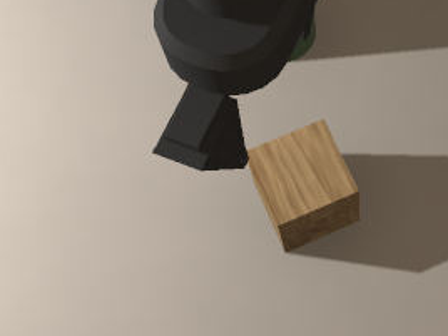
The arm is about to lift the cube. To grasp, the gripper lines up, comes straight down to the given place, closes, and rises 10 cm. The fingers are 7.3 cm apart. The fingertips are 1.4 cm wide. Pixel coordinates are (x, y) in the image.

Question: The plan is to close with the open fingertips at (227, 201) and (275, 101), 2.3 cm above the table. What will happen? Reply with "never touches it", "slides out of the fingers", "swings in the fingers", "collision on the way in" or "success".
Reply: slides out of the fingers
